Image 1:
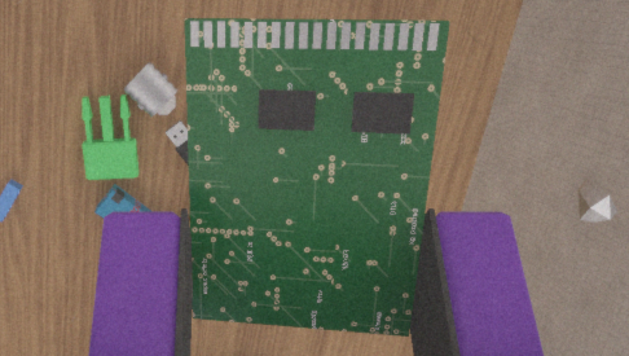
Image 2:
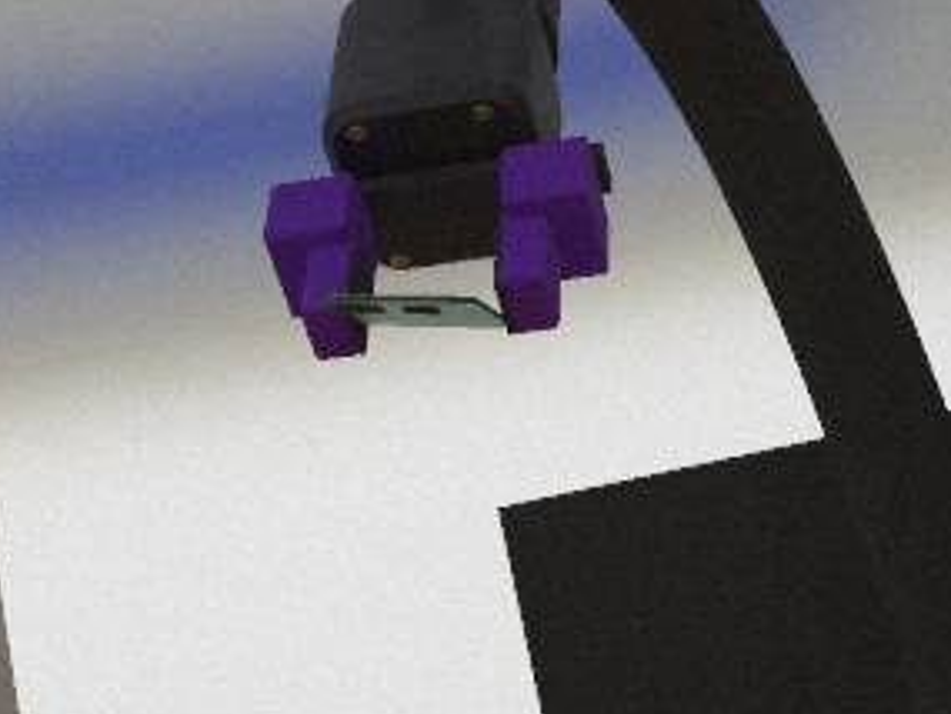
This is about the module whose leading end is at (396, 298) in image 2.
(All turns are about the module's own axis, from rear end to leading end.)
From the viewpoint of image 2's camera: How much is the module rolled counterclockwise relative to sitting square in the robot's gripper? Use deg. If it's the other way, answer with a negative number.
-9

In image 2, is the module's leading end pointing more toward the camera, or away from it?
toward

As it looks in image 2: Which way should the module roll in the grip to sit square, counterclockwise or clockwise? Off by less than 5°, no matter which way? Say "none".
counterclockwise
